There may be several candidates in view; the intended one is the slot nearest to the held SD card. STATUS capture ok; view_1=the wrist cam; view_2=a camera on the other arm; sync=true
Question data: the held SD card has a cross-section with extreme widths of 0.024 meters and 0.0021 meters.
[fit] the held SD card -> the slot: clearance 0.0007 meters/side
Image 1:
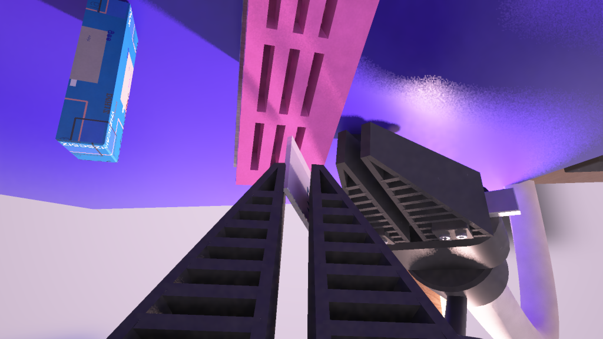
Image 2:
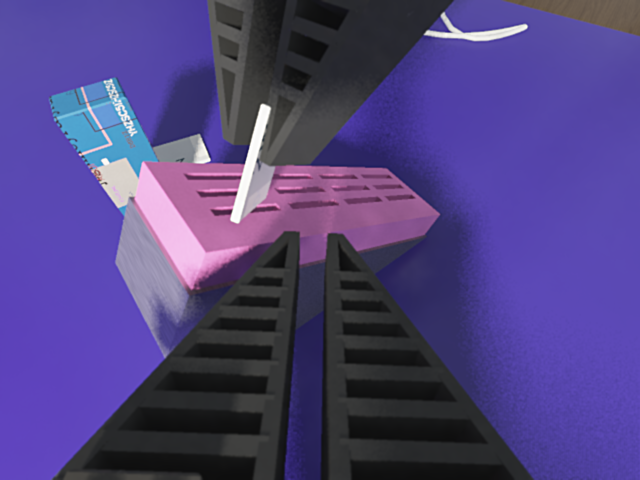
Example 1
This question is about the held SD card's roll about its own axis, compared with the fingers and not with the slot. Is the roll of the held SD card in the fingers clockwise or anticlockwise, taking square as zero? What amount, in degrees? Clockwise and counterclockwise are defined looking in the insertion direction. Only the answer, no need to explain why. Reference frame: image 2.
25° anticlockwise

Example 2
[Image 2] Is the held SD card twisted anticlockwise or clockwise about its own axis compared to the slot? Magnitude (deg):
34° anticlockwise

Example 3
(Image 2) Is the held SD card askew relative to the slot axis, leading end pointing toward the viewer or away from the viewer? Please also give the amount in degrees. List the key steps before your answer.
Leading end at (250, 208)
10 mm back along its center line: (258, 178)
If it were straight, that would be at (261, 181)
The difference has a component of 2.1 px away from the viewer
At about 1.59 px/mm, that's 2.1 / 1.59 = 1.3 mm
Its tail end leans asin(1.3 / 10) = 7° that way, so its leading end points toward the viewer
So: 7° toward

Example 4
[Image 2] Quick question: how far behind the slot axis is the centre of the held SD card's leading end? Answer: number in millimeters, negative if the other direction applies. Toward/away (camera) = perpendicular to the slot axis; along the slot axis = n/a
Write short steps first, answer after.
Image 2: leading end at (250, 208), slot at (248, 209)
Image 1: leading end at (300, 157), slot at (296, 151)
Let g be the gap along the axis, d the offset away from image 2's camera, and s the offset to the right in image 2
s ≈ 0.4 mm
In image 2 it looks 0.5 mm out along the axis: 0.85 g + 0.53 d = 0.5
In image 1 it looks 3.1 mm out along the axis: 0.63 g - 0.7 d - 0.33 s = 3.1
Solving: g = 2.2 mm, d = -2.6 mm
So: -2.6
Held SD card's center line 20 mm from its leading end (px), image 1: (299, 188)
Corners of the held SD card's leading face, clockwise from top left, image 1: (287, 136), (292, 135), (312, 175), (308, 176)
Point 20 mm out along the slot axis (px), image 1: (302, 182)
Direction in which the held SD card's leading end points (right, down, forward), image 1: [0.02, -0.64, 0.77]
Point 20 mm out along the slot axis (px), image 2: (271, 154)
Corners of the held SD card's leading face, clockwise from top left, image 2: (230, 220), (259, 195), (265, 198), (238, 223)
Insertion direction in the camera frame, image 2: [-0.43, 0.74, 0.52]
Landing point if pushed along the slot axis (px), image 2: (247, 213)
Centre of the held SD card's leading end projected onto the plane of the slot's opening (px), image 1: (300, 154)
